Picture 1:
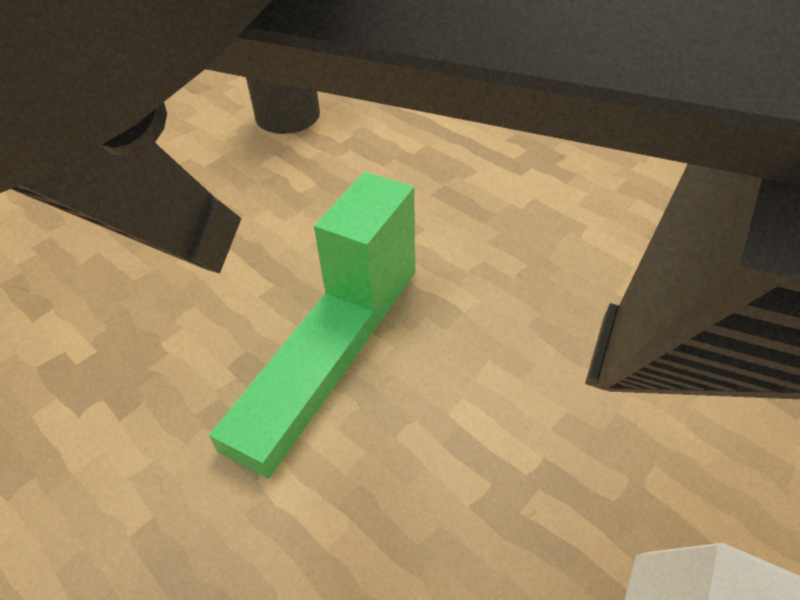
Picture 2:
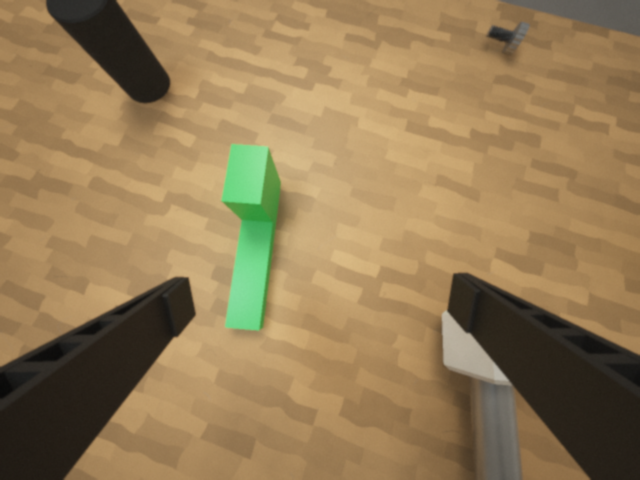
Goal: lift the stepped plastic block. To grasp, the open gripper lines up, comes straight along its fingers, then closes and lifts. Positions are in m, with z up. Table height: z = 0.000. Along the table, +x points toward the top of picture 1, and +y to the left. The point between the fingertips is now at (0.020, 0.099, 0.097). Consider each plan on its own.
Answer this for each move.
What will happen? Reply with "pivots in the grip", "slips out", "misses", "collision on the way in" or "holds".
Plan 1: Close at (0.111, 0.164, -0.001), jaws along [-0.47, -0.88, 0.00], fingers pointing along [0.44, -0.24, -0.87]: collision on the way in
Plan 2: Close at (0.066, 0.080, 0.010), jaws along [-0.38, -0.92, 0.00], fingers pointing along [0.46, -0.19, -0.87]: collision on the way in
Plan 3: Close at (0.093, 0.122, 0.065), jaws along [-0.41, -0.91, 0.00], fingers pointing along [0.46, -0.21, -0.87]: misses
